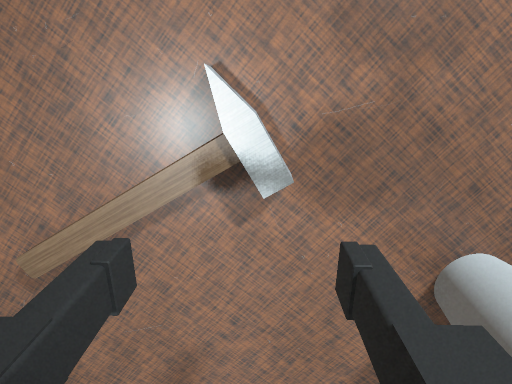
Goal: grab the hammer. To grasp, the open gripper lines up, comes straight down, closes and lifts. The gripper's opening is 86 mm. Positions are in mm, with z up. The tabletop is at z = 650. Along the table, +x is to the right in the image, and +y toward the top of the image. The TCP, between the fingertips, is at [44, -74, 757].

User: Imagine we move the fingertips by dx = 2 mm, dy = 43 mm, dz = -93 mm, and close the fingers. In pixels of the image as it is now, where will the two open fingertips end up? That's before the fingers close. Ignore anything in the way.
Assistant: [185, 132] and [312, 133]

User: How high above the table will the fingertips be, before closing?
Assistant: 15 mm

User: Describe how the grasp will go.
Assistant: It's held firmly, and lifts cleanly.
